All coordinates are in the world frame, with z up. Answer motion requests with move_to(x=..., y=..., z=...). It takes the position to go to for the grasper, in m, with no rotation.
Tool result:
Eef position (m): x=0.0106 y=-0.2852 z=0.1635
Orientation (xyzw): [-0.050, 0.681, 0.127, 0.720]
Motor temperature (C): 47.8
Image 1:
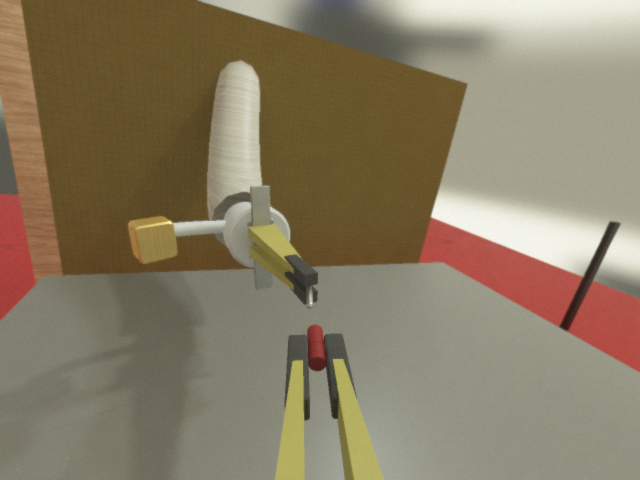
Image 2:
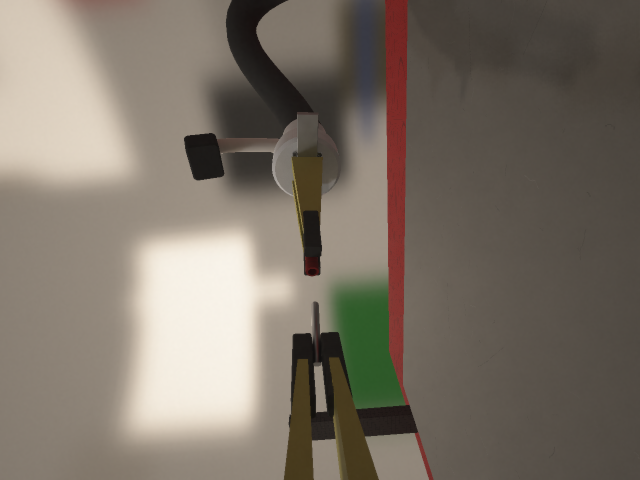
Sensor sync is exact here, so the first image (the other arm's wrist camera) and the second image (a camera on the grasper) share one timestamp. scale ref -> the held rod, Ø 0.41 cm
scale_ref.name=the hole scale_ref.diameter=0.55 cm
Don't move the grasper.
move_to(x=0.0106, y=-0.2852, z=0.1635)
